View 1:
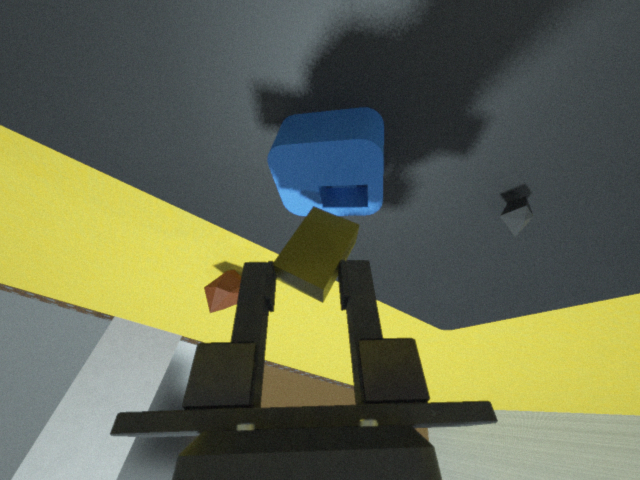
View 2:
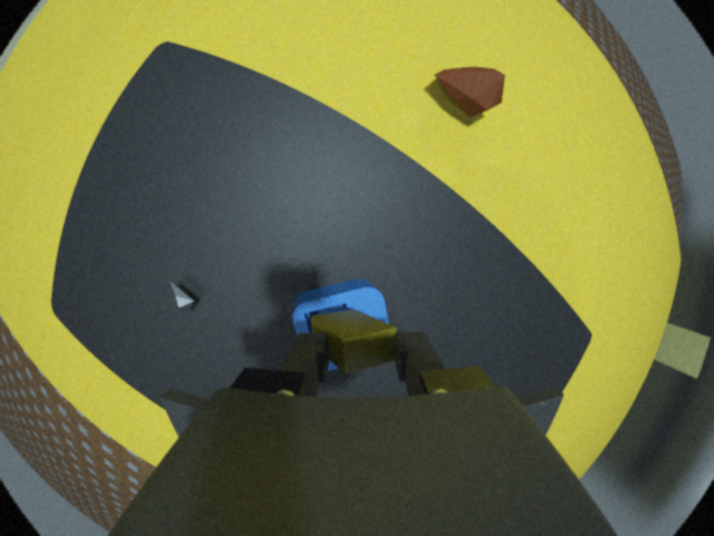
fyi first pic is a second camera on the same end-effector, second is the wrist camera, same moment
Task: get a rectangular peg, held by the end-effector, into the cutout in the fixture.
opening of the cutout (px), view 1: [343, 197]
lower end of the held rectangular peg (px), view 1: [335, 224]
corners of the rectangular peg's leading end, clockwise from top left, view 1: [313, 205], [359, 224], [355, 242], [313, 224]
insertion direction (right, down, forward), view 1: [0.16, -0.80, 0.58]
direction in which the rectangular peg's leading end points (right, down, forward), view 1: [0.47, -0.74, 0.48]
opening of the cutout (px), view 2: [328, 320]
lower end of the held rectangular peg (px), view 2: [334, 326]
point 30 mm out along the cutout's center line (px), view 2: [331, 340]
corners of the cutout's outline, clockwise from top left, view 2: [303, 313], [345, 303], [351, 327], [311, 337]
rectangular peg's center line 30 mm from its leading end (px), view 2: [360, 343]
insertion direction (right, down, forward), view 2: [-0.17, -0.14, 0.97]
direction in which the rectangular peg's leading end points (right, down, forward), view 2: [-0.48, -0.07, 0.87]
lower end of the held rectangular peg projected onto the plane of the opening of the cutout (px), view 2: [331, 316]
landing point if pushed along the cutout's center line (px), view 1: [338, 200]
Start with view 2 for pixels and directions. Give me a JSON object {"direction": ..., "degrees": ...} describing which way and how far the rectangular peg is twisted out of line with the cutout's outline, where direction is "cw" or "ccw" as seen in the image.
{"direction": "cw", "degrees": 11.3}
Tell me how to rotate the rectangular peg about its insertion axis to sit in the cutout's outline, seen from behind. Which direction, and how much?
Counterclockwise, 11.3 degrees
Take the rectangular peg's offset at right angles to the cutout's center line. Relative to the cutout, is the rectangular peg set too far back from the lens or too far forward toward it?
Too far forward toward the lens, 2.6 mm.
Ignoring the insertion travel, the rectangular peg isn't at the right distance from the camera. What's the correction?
Move it farther from the camera.
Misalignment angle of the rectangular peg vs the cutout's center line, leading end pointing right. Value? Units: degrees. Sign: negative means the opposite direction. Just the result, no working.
-19.1
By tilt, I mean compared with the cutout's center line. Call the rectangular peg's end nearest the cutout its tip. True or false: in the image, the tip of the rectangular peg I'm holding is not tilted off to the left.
False
